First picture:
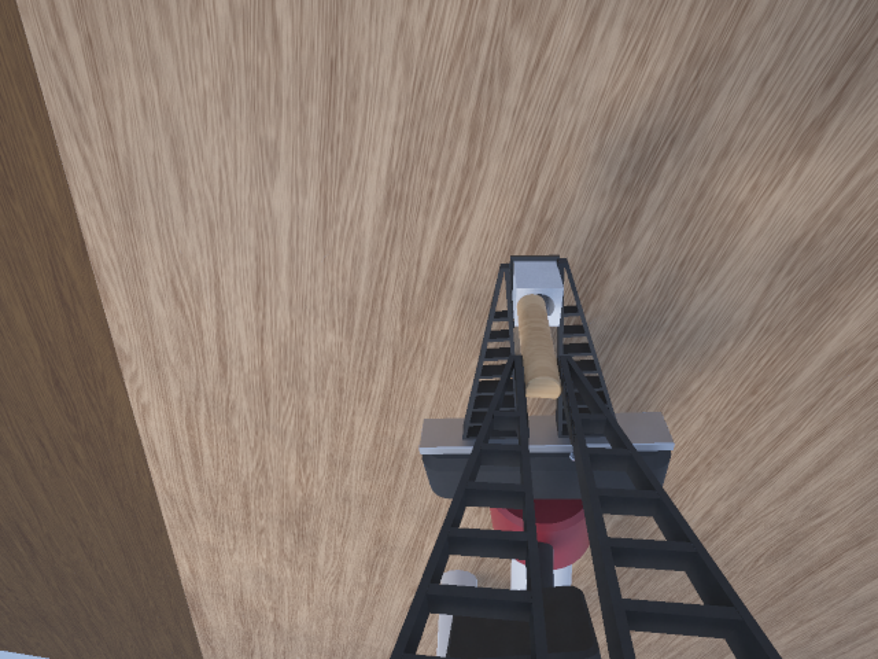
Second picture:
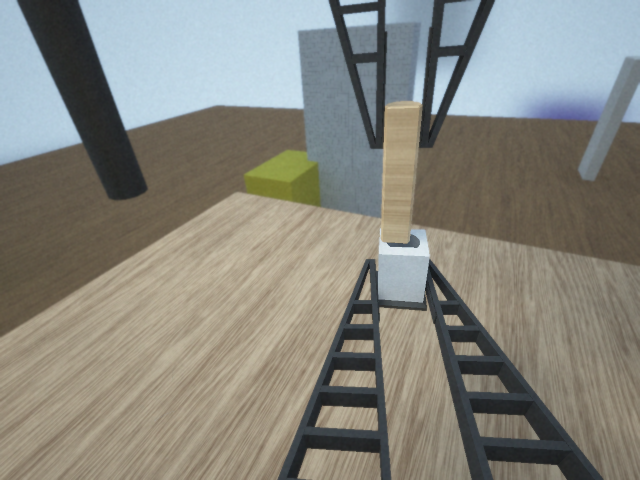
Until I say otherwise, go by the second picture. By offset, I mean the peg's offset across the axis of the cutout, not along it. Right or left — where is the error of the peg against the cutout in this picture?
Left
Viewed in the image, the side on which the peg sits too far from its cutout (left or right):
Left
